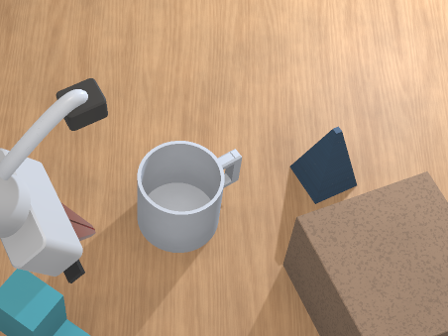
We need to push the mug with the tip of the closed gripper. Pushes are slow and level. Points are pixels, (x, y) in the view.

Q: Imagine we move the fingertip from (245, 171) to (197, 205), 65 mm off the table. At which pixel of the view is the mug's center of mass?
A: (183, 198)

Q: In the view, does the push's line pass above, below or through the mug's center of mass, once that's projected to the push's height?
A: Below it

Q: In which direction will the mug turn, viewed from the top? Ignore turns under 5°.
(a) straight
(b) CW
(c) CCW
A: b
